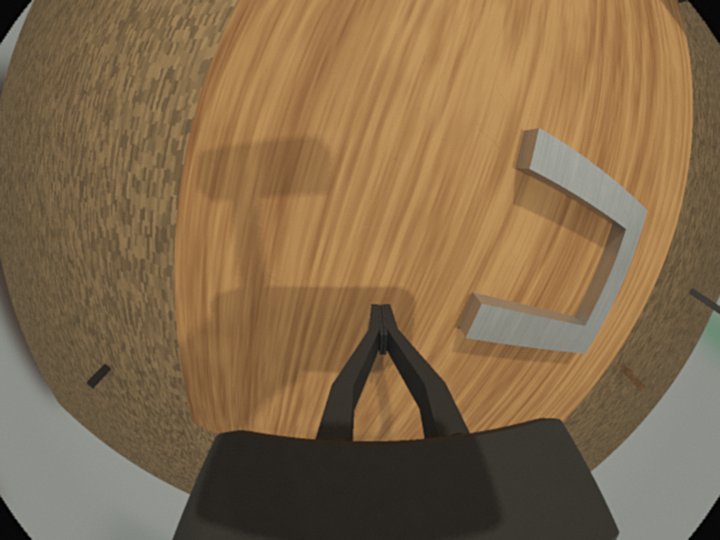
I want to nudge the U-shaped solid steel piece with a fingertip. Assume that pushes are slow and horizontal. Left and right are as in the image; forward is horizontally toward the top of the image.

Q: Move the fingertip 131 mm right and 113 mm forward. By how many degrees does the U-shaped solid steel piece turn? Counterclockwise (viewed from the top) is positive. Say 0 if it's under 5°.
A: -15

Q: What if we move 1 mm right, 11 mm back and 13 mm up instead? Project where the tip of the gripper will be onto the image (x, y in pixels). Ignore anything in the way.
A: (382, 339)

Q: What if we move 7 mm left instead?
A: (370, 314)
